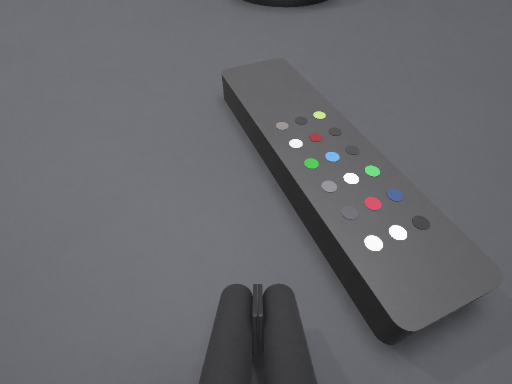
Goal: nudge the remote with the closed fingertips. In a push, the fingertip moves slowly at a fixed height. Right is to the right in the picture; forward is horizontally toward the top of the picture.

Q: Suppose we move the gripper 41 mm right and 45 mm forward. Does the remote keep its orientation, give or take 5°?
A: No

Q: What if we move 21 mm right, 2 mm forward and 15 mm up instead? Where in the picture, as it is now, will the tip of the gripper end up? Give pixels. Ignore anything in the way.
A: [322, 277]
